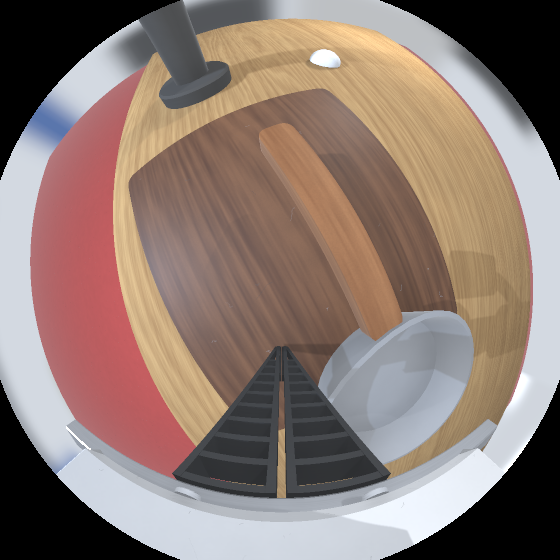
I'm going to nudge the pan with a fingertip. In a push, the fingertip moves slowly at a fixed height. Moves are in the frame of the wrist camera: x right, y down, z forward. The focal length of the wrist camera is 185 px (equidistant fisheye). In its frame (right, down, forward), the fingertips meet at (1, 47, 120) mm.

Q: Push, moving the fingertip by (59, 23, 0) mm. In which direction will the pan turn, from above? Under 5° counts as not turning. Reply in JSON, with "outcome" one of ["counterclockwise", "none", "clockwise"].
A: {"outcome": "none"}

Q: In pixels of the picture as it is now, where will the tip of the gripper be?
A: (359, 371)

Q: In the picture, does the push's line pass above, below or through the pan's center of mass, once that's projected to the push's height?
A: Through it

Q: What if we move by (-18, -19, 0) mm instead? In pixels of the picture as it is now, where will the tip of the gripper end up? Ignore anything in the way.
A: (253, 322)

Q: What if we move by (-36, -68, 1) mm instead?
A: (228, 248)
